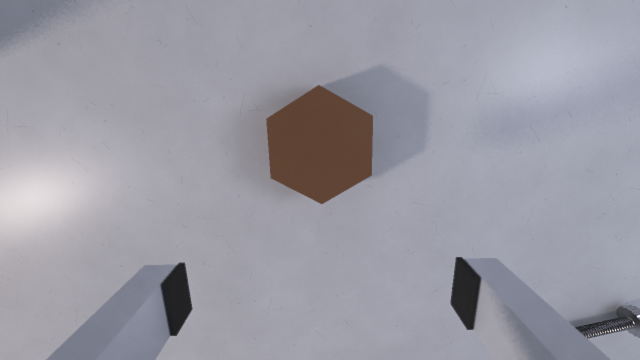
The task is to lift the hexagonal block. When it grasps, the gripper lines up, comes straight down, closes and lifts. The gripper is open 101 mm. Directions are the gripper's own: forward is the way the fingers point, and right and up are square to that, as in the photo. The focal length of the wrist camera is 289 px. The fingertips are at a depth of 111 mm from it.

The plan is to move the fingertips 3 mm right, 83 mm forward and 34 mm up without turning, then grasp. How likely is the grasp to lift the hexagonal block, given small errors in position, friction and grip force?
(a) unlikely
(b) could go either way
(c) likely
a
